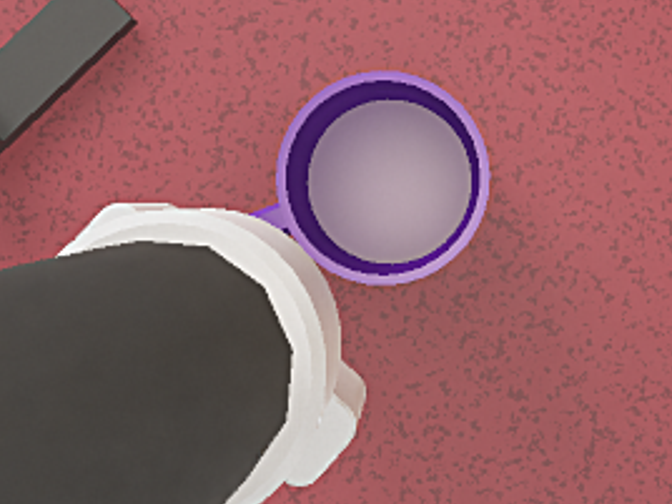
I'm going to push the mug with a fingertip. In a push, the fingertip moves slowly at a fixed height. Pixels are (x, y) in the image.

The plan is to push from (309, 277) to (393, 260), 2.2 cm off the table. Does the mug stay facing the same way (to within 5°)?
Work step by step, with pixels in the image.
In the image, it goes mostly right.
The center of mass is at (373, 185).
The push's line passes below the center of mass.
Pushing right, below the center of mass, turns it counterclockwise.
Answer: No
